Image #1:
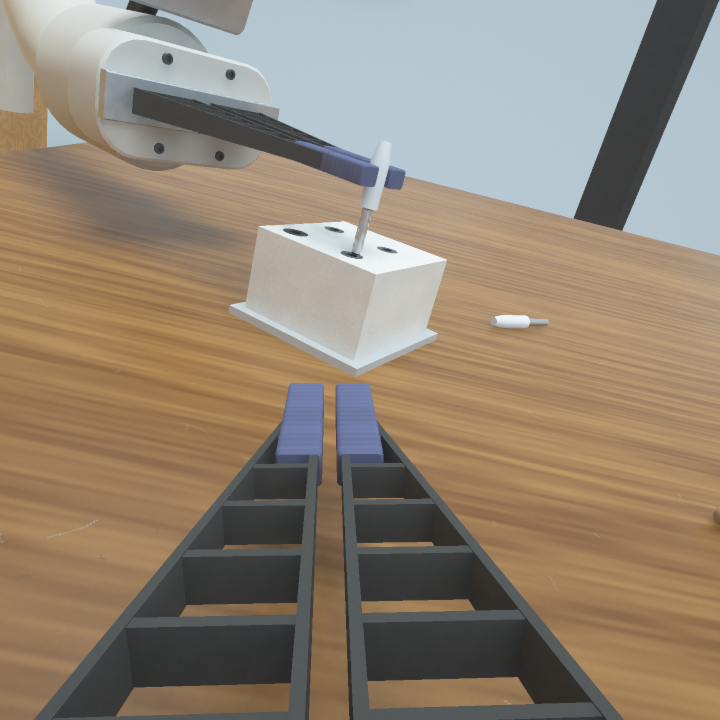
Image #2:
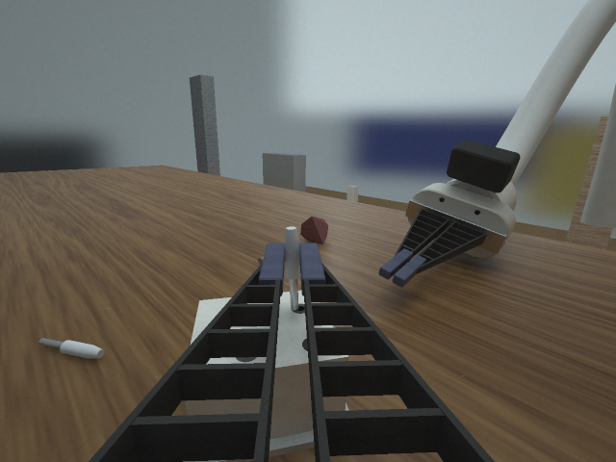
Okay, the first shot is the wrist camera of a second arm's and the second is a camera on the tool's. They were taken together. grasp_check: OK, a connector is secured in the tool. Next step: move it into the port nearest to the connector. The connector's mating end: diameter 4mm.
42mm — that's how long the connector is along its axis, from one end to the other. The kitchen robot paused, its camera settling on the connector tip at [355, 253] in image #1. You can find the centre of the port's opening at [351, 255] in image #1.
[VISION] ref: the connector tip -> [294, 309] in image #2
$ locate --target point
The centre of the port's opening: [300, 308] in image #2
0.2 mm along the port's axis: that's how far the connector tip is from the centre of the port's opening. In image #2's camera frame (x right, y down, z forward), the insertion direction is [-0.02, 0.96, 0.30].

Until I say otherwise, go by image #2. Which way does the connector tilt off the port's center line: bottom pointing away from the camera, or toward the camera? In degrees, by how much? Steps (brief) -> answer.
If it were straight, the connector would be seen about 58° from end-on
It's seen about 58° from end-on
Its back end leans 58 - 58 = 0°
Answer: 0°
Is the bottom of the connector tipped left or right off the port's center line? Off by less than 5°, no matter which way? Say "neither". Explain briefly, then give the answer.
Bottom at [294, 309]
30 mm back along its center line: [292, 252]
If it were straight, that would be at [294, 252]
The difference has a component of 2.7 px left
At about 2.15 px/mm, that's 2.7 / 2.15 = 1.3 mm
Its back end leans asin(1.3 / 30) = 2° that way, so its bottom points right
Answer: neither
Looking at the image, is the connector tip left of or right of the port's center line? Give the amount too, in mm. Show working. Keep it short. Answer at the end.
Bottom at [294, 309], port at [300, 308]
Gap along the axis ≈ 0.2 mm
Pushed straight in, it lands at [294, 309]
Its miss has a component of 5.9 px left
Scale that way ≈ 2.01 px/mm
Offset = 5.9 / 2.01 = 2.9 mm
Answer: left, 2.9 mm
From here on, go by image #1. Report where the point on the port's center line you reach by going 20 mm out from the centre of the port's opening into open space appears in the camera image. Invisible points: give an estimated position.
[364, 202]
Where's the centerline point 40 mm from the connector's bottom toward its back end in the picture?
[384, 147]
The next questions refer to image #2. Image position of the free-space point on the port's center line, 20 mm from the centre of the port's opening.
[301, 271]
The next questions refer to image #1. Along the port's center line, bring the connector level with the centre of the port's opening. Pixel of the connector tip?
[355, 254]
